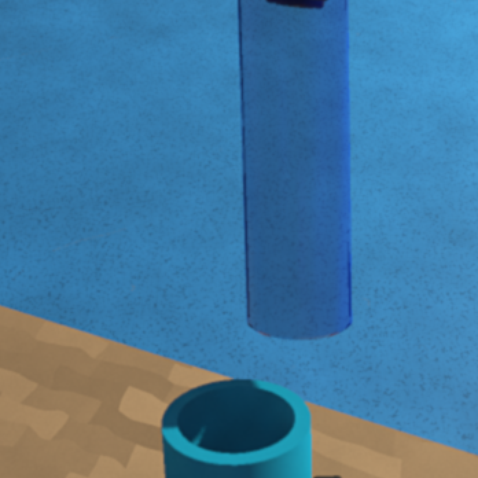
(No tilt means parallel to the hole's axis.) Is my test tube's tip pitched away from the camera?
No.
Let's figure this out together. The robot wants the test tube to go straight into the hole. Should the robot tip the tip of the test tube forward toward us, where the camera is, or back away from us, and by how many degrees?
Back away from us, 7 degrees.
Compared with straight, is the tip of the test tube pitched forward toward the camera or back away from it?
The tip is pitched forward toward the camera.
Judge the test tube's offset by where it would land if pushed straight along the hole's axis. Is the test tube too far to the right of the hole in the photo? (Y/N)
Y
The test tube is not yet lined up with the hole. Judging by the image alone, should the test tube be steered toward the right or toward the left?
Toward the left
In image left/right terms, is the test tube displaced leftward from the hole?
No
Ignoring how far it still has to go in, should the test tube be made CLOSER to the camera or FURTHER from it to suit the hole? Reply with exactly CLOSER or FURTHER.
CLOSER
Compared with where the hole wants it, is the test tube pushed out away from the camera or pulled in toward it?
Pushed out
